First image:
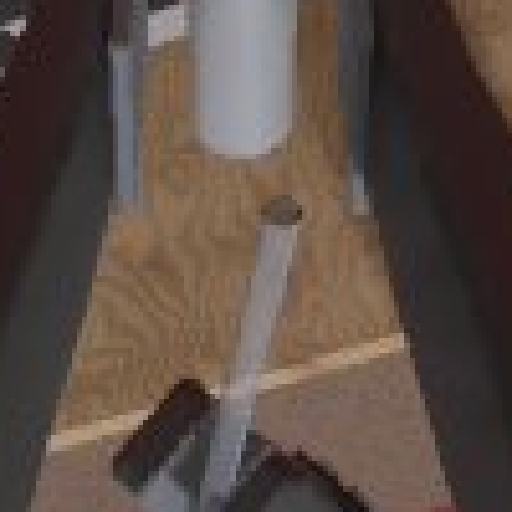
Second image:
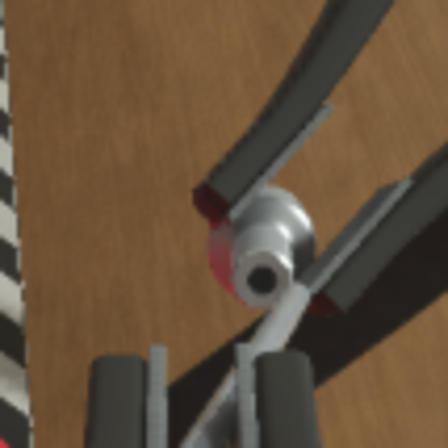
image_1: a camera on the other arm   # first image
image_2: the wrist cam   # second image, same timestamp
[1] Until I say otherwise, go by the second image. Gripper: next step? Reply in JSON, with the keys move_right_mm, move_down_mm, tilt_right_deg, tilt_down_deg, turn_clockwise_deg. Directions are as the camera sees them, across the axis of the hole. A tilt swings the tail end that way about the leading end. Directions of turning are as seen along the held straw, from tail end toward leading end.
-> {"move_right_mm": -5.2, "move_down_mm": -0.5, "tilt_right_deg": 8, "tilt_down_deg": 0, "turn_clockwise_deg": 0}
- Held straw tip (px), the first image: (281, 211)
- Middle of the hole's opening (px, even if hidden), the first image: (241, 117)
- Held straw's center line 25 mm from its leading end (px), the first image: (257, 315)
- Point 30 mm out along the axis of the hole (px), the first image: (241, 276)
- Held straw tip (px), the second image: (296, 296)
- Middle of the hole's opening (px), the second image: (262, 280)
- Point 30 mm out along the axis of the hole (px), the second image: (263, 314)
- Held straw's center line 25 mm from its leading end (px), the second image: (277, 327)
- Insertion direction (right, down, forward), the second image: [-0.01, -0.23, 0.97]
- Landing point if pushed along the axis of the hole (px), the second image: (294, 283)
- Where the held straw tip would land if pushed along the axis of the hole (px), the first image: (283, 143)

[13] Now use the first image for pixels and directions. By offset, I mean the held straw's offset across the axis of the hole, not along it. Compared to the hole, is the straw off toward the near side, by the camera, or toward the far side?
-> Toward the near side, 3.1 mm.

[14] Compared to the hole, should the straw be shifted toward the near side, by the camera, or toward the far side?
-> Toward the far side, 3.1 mm.

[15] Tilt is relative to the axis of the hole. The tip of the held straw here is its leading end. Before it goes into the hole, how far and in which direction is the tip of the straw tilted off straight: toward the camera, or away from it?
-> 5.1° toward the camera
